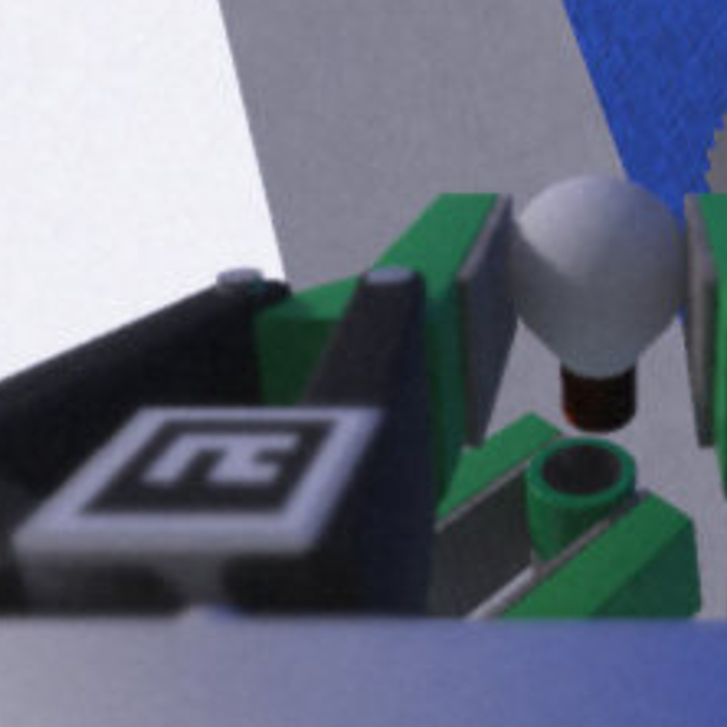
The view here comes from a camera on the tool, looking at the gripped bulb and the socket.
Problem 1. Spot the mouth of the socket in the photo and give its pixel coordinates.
(581, 469)
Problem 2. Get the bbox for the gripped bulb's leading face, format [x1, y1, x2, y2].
[562, 384, 635, 435]
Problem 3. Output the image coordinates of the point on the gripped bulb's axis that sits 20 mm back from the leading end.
(598, 308)
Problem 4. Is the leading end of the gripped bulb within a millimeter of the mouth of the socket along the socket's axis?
no
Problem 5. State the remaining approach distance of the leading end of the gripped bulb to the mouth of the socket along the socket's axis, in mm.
10.3 mm
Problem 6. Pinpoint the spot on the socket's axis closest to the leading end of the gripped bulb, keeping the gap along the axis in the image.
(580, 416)
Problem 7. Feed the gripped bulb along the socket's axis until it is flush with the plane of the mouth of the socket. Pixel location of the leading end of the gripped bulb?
(600, 461)
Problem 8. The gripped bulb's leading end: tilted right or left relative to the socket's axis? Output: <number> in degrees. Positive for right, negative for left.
0
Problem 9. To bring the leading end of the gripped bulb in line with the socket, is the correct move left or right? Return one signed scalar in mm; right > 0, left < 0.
-3.0
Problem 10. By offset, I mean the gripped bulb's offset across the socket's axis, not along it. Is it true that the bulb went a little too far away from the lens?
Yes
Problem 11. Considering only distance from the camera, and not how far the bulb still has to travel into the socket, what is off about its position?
It is too far from the camera
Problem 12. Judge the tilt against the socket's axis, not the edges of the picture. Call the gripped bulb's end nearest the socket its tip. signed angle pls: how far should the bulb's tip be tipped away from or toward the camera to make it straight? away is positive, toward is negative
-8°
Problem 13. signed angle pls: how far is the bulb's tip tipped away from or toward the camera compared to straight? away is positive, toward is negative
+8°
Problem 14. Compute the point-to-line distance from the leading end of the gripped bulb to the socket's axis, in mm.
3.4 mm
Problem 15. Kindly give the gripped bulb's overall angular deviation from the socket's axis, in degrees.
8 deg
